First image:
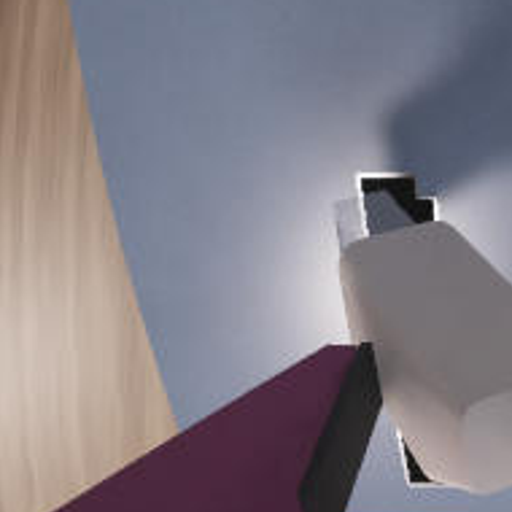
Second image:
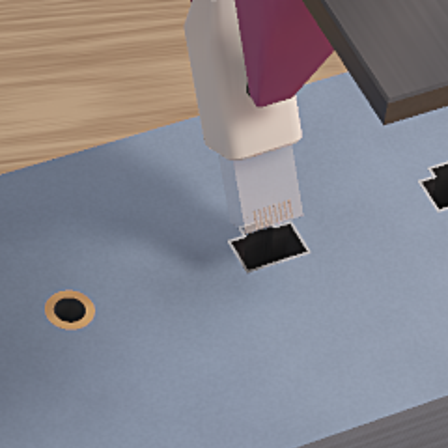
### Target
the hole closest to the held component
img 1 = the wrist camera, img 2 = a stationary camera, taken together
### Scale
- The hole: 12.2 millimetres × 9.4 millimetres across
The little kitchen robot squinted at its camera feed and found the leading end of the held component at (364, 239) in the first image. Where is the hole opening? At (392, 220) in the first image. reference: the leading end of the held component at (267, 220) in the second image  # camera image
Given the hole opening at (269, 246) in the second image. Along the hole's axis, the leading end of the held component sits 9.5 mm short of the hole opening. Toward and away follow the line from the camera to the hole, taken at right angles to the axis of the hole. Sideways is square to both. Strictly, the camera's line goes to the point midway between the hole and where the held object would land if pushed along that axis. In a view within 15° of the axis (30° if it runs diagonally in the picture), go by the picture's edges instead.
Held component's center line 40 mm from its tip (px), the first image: (497, 416)
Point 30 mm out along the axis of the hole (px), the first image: (327, 346)
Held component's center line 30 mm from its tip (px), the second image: (240, 62)
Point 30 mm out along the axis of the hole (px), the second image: (285, 137)
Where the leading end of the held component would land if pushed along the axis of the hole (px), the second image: (262, 254)
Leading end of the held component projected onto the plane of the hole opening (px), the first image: (382, 206)

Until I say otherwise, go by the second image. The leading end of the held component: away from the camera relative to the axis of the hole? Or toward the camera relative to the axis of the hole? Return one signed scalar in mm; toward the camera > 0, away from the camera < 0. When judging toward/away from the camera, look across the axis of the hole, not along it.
2

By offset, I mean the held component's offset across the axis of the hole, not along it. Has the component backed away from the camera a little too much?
No

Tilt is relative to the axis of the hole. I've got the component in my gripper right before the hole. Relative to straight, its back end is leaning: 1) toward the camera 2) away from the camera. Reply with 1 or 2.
2

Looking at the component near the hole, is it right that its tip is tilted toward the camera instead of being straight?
Yes

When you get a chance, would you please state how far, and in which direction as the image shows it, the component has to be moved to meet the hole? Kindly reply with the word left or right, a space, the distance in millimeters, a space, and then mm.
right 1 mm

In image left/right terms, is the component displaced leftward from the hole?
Yes

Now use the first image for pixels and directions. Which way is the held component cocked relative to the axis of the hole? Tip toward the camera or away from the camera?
Away

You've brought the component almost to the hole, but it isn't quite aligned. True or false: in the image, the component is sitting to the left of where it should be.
True

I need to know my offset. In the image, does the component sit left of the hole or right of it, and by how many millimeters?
Left of it, 2 mm
